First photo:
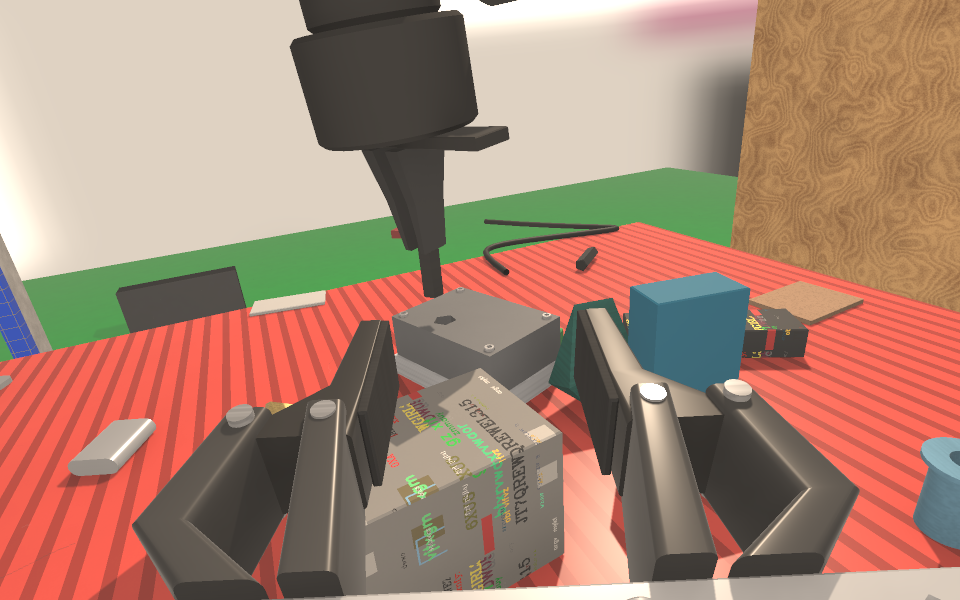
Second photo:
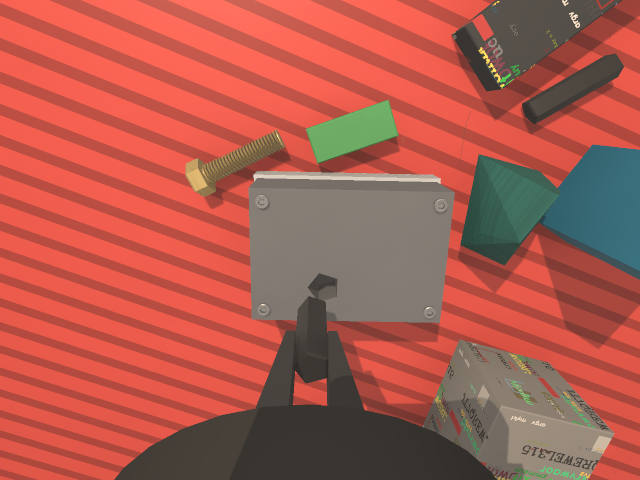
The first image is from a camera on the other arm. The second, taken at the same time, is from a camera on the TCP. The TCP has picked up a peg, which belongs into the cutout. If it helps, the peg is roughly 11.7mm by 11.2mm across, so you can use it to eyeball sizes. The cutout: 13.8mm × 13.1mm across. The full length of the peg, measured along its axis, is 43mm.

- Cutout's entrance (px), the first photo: (444, 320)
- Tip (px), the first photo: (433, 295)
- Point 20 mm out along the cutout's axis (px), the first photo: (441, 289)
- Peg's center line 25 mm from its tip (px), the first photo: (428, 255)
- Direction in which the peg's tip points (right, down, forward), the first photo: [0.08, 0.92, 0.38]
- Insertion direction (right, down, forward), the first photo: [0.08, 0.92, 0.38]
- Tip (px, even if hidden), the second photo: (313, 308)
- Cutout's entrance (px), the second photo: (323, 287)
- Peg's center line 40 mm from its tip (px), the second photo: (312, 363)
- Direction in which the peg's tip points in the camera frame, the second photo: [-0.01, -0.28, 0.96]
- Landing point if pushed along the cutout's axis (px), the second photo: (313, 292)
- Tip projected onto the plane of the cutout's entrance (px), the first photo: (436, 319)
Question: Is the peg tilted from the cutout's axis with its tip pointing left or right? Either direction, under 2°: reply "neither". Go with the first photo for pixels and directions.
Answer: neither
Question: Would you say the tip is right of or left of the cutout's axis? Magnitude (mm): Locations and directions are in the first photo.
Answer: Left, 4.7 mm
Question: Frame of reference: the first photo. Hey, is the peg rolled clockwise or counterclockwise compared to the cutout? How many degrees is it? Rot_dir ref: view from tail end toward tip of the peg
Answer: 0°
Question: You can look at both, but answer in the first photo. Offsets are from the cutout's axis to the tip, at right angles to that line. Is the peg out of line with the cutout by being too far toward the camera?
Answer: No
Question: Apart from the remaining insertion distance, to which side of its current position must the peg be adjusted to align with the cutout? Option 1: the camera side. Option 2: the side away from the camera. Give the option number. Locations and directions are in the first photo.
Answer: 1
